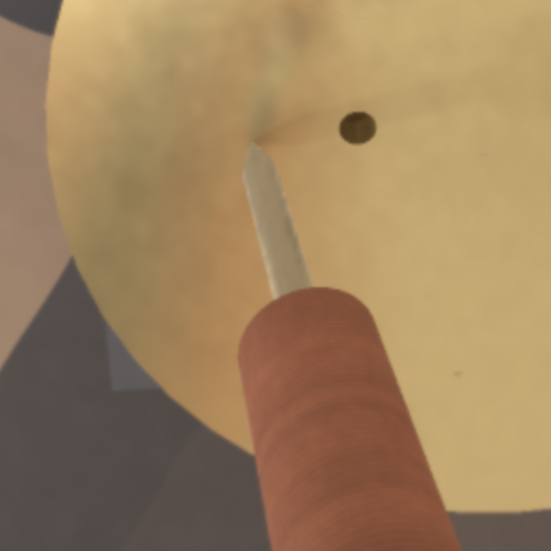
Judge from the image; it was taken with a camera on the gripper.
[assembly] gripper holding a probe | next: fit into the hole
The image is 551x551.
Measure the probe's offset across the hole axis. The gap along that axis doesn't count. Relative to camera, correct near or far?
Near
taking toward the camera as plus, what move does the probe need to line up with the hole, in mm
+0.7 mm
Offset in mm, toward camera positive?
-0.7 mm
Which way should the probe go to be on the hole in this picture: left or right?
right
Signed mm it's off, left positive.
12.1 mm
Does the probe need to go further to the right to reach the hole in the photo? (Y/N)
Y
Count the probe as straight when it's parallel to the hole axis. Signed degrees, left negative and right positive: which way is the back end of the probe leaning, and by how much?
+8.9°
